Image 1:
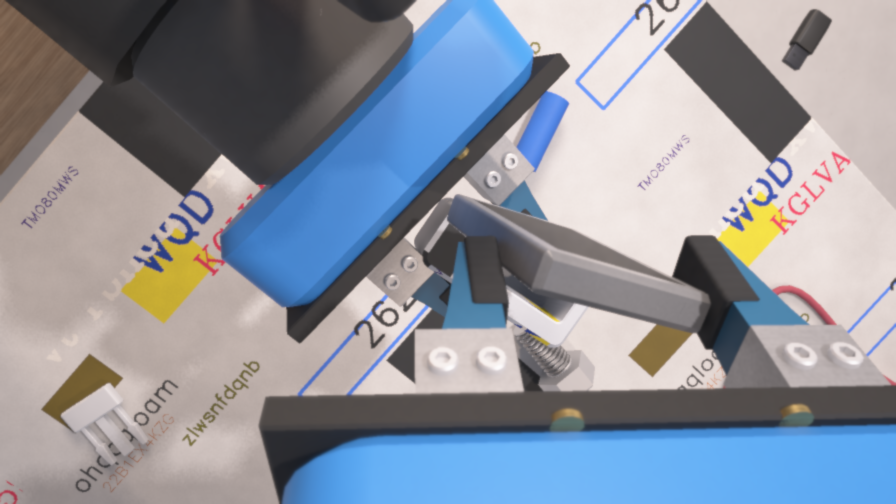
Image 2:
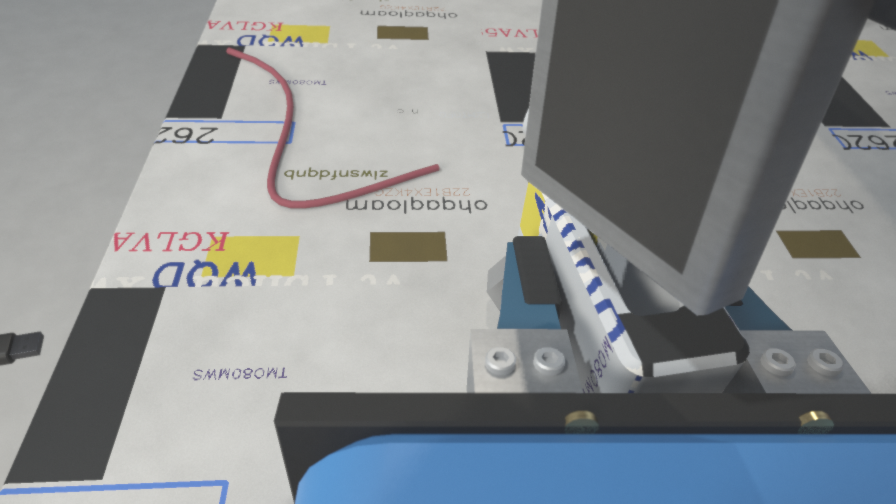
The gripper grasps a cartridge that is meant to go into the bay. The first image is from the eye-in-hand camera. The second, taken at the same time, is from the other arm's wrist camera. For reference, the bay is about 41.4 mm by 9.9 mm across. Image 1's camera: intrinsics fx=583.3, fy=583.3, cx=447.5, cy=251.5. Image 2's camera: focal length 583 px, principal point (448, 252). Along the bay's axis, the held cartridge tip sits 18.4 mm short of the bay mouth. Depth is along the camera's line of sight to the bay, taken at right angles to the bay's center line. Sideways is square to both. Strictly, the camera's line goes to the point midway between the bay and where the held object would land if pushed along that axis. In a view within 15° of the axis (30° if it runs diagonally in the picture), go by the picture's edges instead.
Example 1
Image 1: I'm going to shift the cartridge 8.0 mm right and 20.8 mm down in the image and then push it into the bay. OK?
Not yet. Tilt the cartridge's tail end 7° left and 6° up in the image, pivoting on its tip. Twist it 17° clockwise, as seen from its tail end. Then make that move, and push it straight in.
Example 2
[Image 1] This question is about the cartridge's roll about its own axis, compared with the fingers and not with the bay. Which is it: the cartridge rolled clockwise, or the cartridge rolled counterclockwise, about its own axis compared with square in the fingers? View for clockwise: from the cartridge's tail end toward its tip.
Clockwise
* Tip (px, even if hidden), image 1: (511, 224)
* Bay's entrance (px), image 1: (520, 280)
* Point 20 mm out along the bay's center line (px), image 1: (537, 294)
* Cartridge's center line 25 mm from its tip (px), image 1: (547, 246)
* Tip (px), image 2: (614, 234)
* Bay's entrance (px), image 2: (613, 230)
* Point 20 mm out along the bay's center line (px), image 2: (643, 147)
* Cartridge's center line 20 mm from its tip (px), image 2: (646, 109)
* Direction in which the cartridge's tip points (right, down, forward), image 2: [-0.03, 0.80, 0.60]
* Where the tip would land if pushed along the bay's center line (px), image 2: (587, 309)
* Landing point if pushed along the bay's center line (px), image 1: (497, 217)
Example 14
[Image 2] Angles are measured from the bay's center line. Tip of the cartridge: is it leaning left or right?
Right.
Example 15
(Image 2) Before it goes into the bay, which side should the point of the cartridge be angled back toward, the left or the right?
It should be angled back toward the left.
